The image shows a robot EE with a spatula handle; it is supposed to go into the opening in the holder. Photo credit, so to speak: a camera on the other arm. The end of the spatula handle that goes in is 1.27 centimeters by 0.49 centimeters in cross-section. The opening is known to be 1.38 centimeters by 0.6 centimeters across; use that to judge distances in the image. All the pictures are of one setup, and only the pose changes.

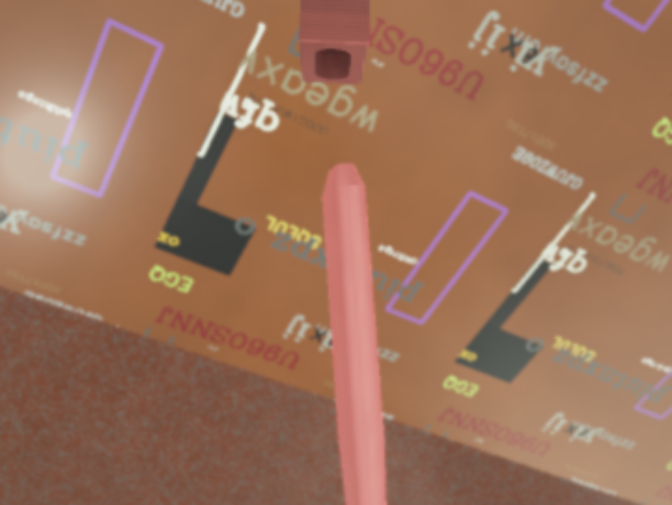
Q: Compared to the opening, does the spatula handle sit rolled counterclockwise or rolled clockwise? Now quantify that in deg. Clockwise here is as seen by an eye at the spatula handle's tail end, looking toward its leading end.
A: clockwise, 13°
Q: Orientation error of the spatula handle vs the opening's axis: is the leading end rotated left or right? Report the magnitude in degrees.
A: left, 6°
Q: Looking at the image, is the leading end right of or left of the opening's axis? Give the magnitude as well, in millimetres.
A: right, 2.2 mm

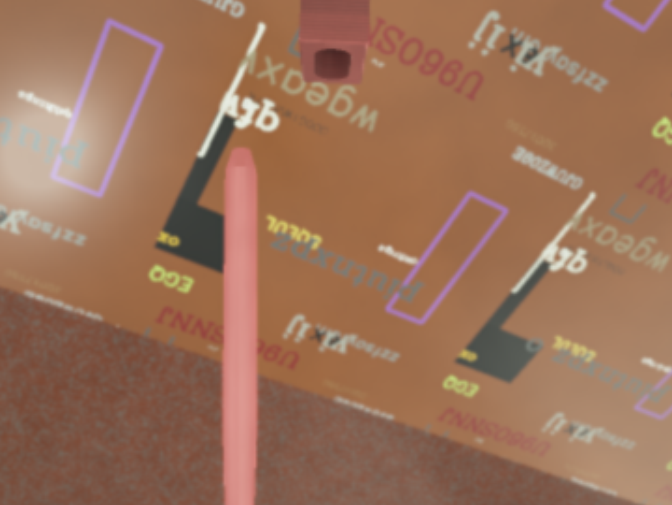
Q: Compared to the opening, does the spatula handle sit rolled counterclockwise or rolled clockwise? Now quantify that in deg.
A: clockwise, 4°
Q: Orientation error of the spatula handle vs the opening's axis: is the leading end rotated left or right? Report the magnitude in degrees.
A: left, 4°
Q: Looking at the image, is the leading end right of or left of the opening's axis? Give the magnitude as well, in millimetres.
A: left, 14.3 mm

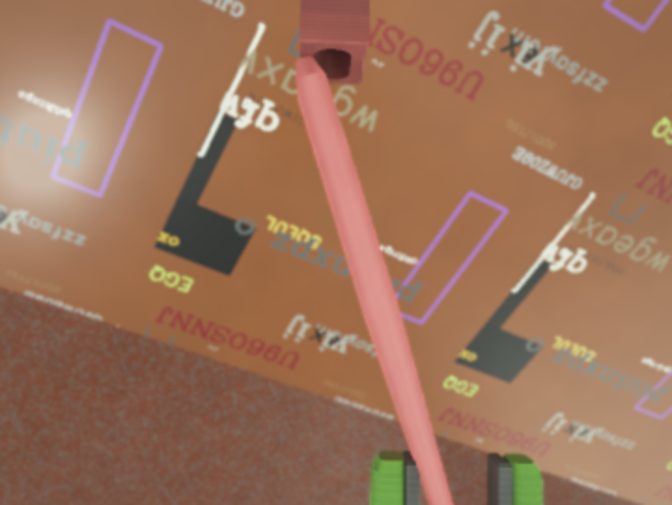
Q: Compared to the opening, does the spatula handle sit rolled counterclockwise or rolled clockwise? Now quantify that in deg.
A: 0°
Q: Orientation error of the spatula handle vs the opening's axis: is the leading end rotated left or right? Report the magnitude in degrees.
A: left, 19°
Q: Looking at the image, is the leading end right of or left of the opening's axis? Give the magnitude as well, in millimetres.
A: left, 4.6 mm

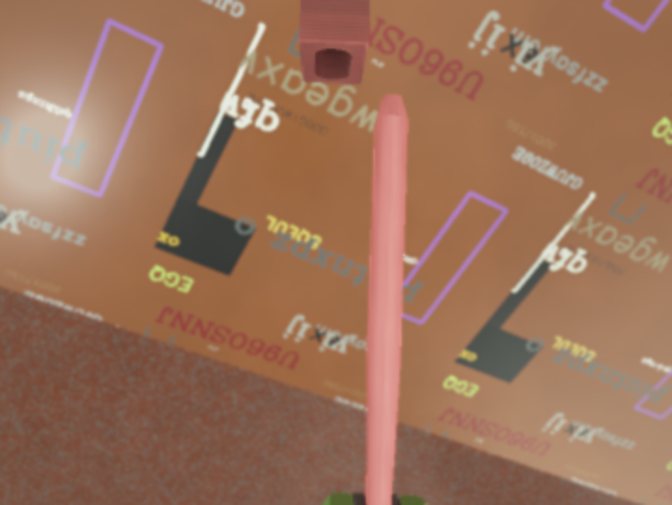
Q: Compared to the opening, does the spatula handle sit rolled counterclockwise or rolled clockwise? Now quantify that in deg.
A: counterclockwise, 2°
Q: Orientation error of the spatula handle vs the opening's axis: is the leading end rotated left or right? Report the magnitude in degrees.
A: 0°
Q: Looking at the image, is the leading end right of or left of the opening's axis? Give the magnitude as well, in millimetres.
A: right, 10.0 mm

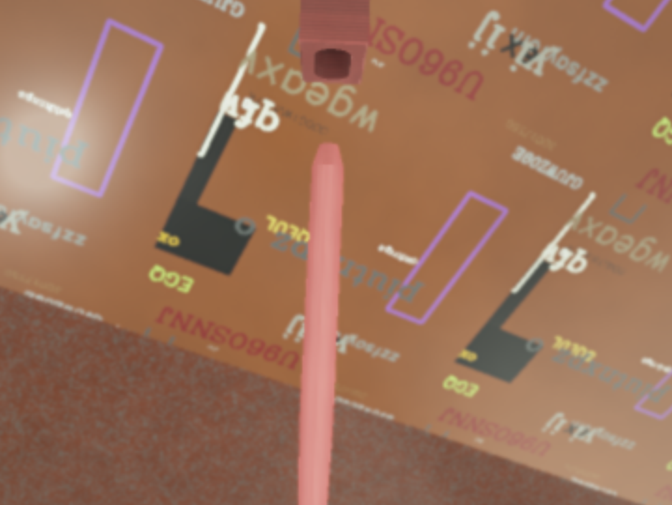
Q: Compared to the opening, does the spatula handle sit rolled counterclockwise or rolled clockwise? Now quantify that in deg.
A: 0°
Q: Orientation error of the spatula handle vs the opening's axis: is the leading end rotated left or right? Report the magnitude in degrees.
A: 0°
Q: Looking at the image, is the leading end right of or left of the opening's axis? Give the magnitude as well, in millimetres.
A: 0.0 mm

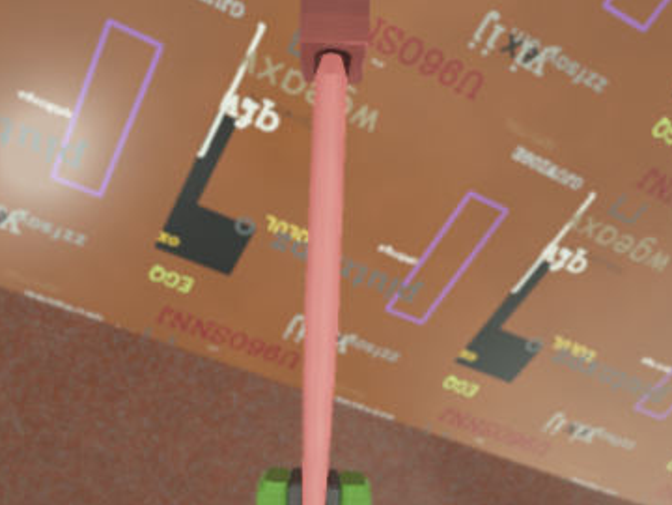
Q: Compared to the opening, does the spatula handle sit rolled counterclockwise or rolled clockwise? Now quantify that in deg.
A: 0°
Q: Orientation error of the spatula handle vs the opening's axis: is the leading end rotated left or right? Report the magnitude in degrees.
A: 0°
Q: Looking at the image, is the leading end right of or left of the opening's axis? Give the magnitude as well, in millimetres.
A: left, 0.2 mm

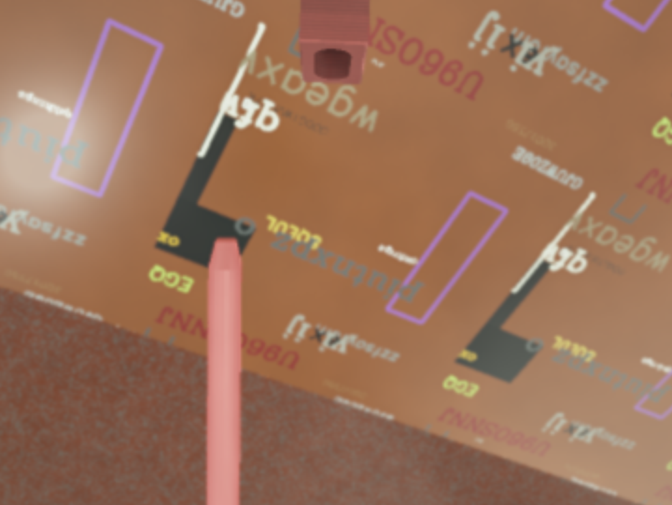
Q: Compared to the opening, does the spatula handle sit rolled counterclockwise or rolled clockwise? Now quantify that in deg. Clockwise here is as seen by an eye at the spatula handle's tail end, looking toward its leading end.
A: clockwise, 7°
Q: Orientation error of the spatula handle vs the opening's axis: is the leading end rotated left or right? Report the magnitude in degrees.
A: left, 2°
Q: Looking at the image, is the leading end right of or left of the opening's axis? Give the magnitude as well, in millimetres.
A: left, 15.7 mm
